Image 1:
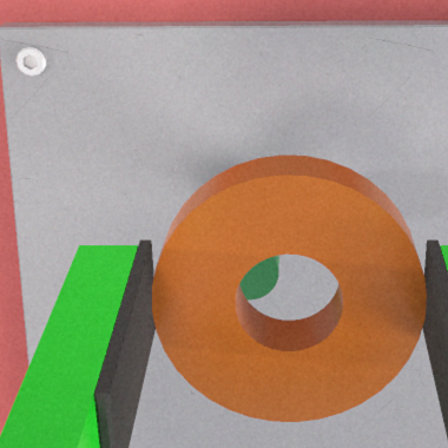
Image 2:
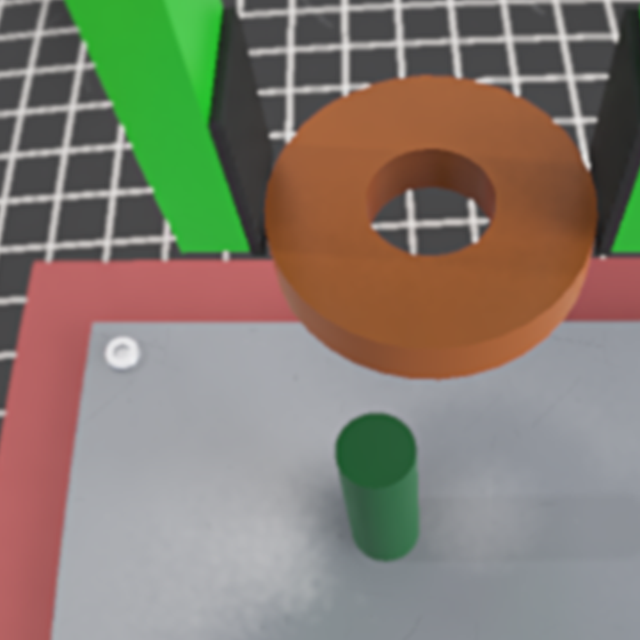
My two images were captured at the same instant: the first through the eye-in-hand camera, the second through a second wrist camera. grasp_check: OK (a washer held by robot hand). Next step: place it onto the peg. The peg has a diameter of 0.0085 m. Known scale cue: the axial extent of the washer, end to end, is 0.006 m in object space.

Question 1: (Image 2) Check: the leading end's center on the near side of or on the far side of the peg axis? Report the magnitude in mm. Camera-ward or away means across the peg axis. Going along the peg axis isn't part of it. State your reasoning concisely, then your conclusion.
Image 2: leading end at [430, 238], peg at [375, 449]
Image 1: leading end at [289, 275], peg at [248, 272]
Let g be the gap along the axis, d the offset away from image 2's camera, and s the offset to the right in image 2
s ≈ 6.3 mm
In image 2 it looks 18.1 mm out along the axis: 0.38 g + 0.92 d - 0.07 s = 18.1
In image 1 it looks -0.2 mm out along the axis: 0.49 g - 0.86 d - 0.14 s = -0.2
Solving: g = 21.3 mm, d = 11.4 mm
Answer: Far side, 11.4 mm
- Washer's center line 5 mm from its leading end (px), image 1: [289, 299]
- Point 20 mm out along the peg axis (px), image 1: [240, 359]
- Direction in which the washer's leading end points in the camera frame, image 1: [0.00, -0.24, 0.97]
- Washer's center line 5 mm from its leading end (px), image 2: [430, 206]
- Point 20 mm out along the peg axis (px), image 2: [364, 362]
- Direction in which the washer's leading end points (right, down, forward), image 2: [-0.01, 0.51, 0.86]
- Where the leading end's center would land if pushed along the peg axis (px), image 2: [430, 348]
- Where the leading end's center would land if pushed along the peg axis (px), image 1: [289, 195]
